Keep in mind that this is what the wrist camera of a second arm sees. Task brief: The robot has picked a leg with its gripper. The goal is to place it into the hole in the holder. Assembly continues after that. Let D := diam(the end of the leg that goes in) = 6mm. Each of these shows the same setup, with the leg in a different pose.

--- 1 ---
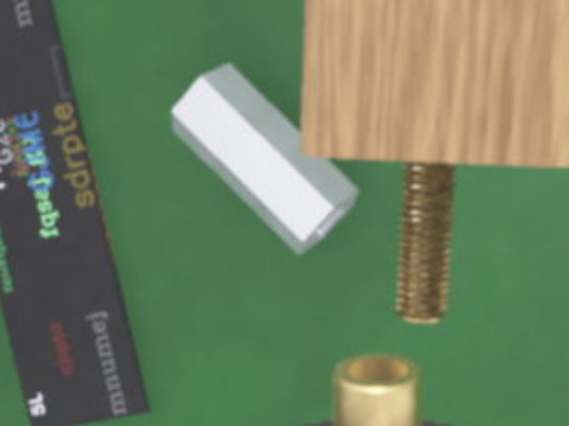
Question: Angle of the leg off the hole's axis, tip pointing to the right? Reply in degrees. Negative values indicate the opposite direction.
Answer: -2

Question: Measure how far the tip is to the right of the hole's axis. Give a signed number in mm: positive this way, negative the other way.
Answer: 5
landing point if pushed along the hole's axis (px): (419, 365)

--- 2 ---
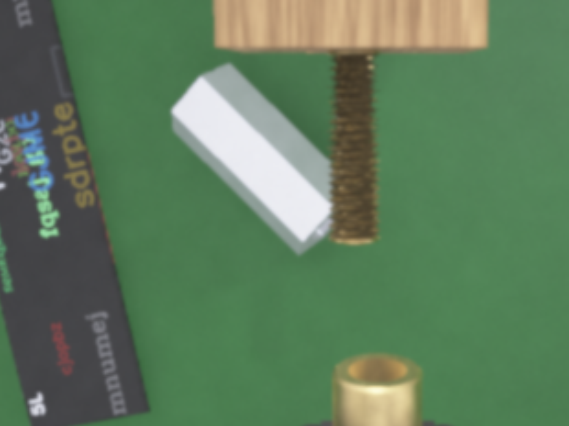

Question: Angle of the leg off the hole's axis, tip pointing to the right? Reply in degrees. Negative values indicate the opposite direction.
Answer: 0

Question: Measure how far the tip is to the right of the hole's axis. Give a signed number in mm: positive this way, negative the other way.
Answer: -3
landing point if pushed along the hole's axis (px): (355, 360)

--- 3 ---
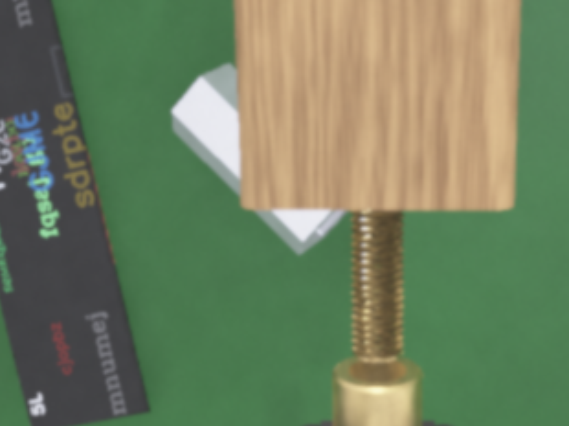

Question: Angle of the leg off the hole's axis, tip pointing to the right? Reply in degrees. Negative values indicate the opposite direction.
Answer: 0

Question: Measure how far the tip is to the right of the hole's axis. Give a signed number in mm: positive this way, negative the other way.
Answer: 0
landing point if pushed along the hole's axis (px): (377, 370)

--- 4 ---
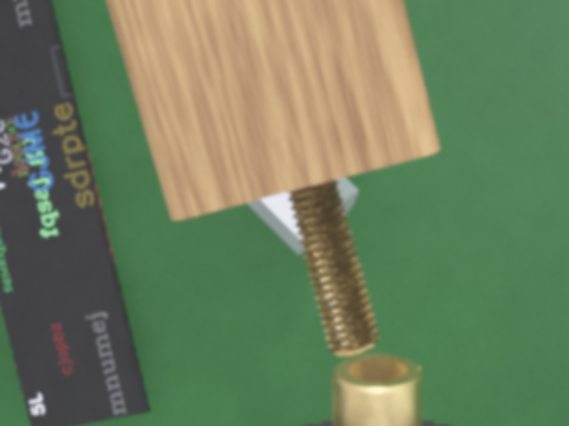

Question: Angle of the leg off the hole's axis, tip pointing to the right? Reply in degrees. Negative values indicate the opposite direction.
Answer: 14

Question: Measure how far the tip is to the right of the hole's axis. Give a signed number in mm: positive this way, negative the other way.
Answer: -3
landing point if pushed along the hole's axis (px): (355, 379)

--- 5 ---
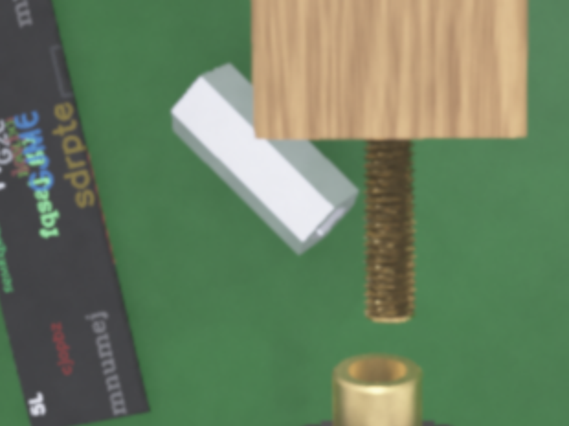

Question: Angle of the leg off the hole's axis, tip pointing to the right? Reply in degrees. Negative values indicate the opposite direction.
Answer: 1

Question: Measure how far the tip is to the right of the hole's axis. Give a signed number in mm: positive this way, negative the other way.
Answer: 1
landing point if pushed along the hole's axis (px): (389, 371)

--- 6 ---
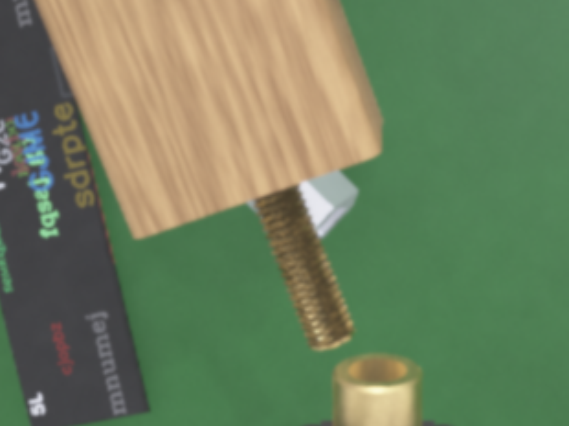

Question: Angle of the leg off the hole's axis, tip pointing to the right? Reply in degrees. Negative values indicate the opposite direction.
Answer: 19

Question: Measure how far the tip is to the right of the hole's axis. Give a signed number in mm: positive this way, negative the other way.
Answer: -5
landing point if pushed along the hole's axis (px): (333, 362)

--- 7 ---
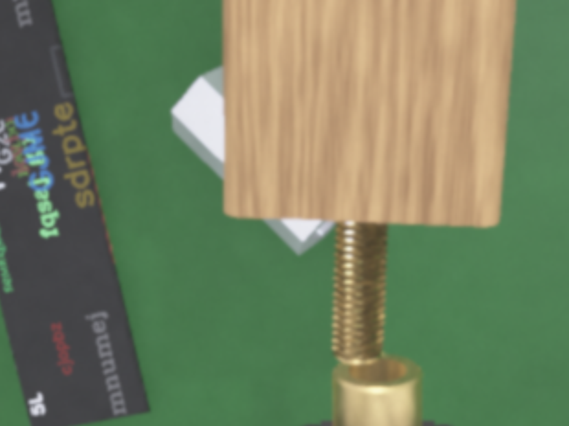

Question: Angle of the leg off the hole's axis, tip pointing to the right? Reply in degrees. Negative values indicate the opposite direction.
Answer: -2

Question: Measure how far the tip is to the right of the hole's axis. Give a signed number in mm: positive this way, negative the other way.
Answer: -2
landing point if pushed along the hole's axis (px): (357, 370)

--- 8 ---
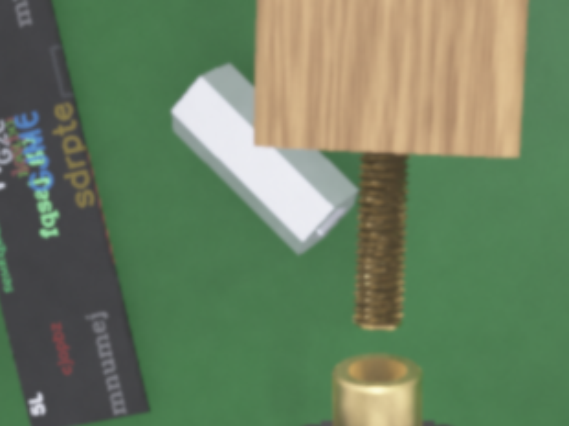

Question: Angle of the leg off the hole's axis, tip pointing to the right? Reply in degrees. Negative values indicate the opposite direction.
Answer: -2

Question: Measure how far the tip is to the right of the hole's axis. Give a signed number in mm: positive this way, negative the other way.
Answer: 0
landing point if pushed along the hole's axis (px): (377, 364)
